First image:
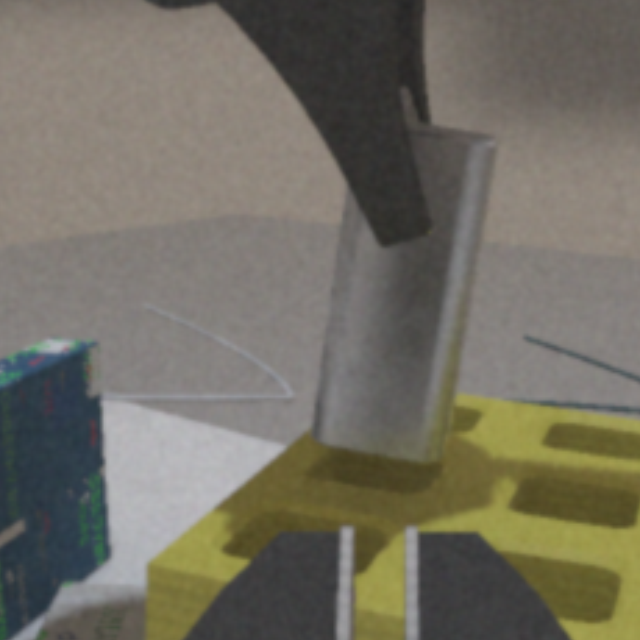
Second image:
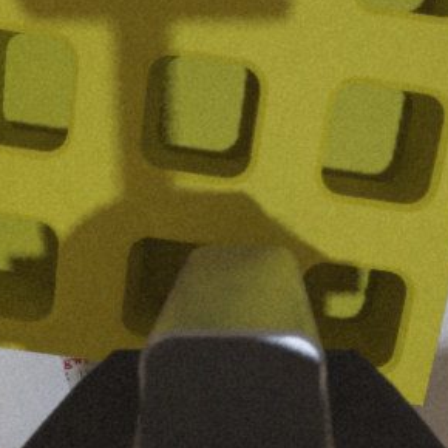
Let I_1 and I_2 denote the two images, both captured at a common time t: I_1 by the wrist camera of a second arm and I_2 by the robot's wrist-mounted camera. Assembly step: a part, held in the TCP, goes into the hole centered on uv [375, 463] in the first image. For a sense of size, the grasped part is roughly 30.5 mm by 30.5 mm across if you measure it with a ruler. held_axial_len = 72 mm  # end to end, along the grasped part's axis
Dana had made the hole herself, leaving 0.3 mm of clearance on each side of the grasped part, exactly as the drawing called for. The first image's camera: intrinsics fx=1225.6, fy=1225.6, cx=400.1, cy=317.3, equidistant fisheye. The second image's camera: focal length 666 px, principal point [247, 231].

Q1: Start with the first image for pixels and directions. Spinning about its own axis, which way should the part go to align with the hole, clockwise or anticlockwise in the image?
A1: It should go clockwise.
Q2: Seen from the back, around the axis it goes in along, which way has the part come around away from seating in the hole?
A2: Counterclockwise
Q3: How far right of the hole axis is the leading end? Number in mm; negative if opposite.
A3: 1.0
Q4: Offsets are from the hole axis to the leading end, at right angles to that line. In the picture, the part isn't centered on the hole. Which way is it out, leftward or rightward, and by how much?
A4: Rightward, 1.0 mm
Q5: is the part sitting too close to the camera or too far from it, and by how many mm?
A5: too close to the camera, 19.4 mm
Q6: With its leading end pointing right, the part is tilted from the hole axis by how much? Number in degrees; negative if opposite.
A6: -4
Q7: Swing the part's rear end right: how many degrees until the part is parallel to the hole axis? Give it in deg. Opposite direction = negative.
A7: -4
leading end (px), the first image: [381, 437]
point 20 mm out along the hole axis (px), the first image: [381, 387]
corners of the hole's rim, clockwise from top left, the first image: [296, 472], [336, 436], [449, 454], [419, 493]
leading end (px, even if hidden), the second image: [241, 300]
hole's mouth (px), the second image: [176, 294]
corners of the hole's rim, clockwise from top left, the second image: [129, 236], [236, 251], [222, 350], [118, 336]
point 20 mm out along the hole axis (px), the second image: [168, 320]
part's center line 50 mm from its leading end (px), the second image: [236, 369]
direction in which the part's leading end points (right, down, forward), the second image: [0.01, -0.17, 0.99]
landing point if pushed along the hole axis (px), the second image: [242, 284]
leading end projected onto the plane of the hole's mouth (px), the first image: [377, 491]
